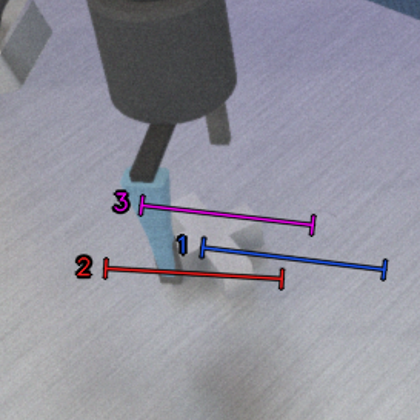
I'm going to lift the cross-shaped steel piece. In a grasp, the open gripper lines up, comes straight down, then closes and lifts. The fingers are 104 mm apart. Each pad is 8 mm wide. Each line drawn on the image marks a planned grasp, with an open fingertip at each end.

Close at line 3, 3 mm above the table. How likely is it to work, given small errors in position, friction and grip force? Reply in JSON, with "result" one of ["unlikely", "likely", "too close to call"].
{"result": "unlikely"}
